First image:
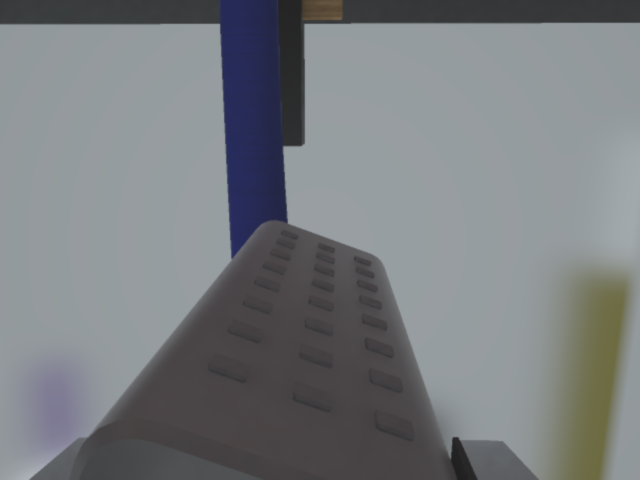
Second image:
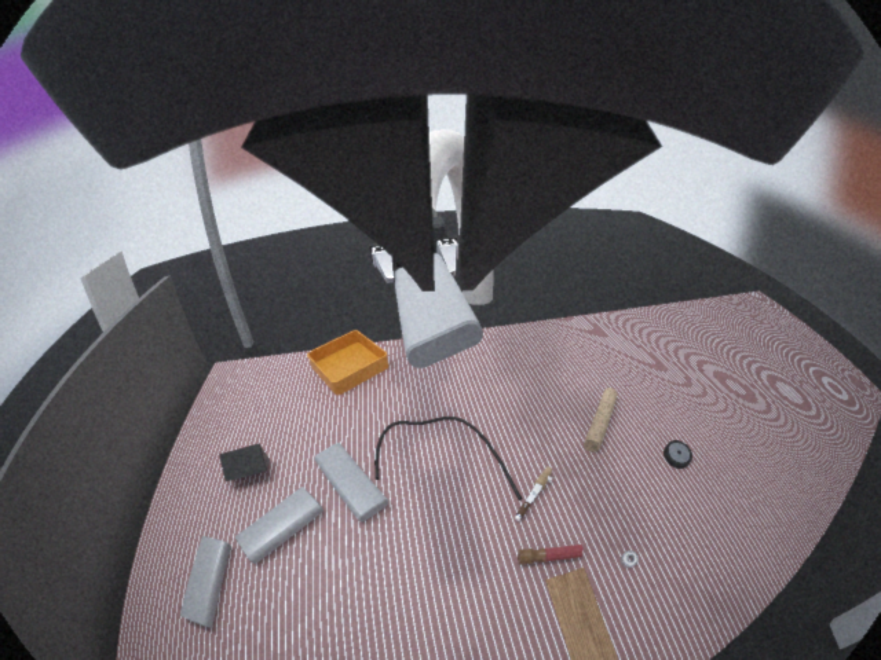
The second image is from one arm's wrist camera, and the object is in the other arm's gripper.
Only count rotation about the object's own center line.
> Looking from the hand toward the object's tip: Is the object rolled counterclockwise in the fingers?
No

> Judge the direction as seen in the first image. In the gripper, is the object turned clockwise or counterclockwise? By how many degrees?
Clockwise, 20 deg

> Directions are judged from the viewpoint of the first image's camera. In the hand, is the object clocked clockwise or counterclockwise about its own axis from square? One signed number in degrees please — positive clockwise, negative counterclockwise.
20
